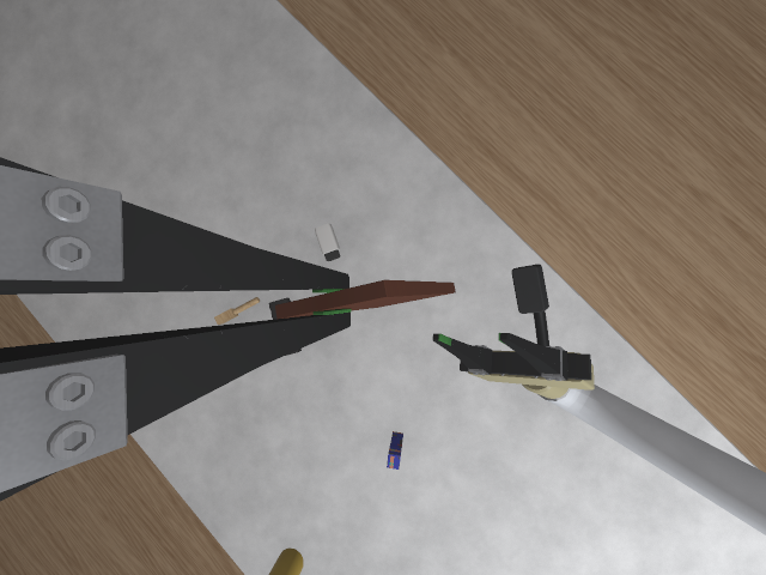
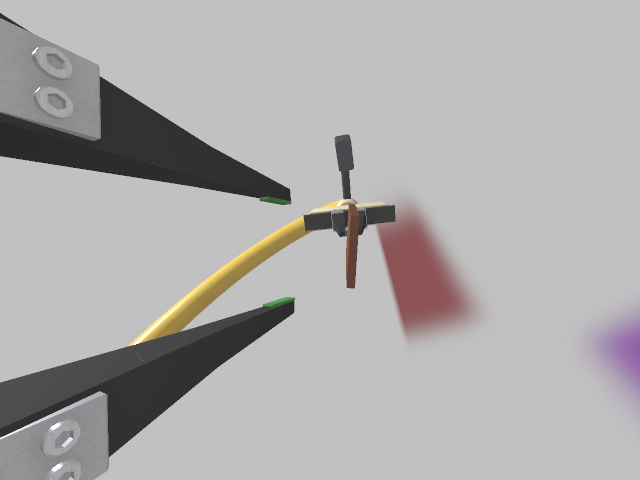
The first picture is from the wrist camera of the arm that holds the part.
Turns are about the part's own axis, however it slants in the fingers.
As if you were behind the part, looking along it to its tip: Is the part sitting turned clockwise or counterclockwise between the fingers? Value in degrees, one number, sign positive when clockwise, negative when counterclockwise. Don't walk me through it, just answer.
-9
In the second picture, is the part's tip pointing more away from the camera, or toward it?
Toward
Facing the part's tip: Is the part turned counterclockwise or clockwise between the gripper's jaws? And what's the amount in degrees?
Clockwise, 9 degrees
